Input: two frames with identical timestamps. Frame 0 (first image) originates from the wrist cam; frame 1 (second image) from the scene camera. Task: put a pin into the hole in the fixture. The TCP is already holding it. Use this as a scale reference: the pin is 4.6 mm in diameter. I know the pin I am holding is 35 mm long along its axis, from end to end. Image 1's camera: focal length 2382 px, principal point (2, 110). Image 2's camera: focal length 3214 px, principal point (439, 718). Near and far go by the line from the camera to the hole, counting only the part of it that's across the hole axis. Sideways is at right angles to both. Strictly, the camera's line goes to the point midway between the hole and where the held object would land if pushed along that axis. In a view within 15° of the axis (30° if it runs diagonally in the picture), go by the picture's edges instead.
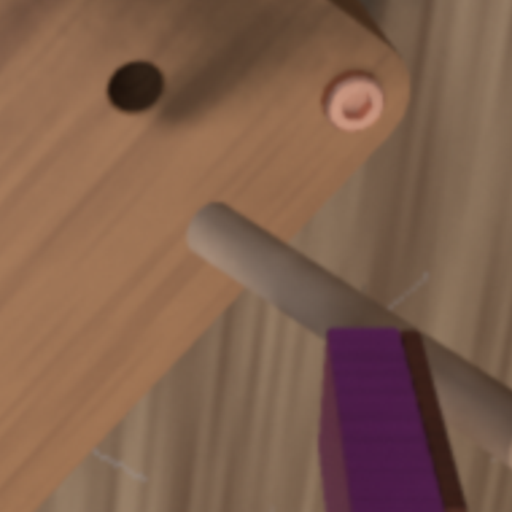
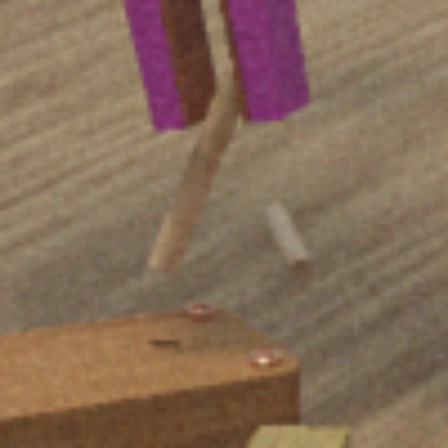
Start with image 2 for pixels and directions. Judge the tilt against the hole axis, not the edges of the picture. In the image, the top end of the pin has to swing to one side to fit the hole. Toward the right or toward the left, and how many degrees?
Toward the left, 22°
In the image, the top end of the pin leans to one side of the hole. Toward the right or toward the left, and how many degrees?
Toward the right, 22°
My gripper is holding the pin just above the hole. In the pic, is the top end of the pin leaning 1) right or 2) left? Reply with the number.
1
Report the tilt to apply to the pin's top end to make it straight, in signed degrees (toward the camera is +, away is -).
-11°
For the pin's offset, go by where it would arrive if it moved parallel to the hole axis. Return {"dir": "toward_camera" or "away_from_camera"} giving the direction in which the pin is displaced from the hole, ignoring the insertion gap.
{"dir": "toward_camera"}
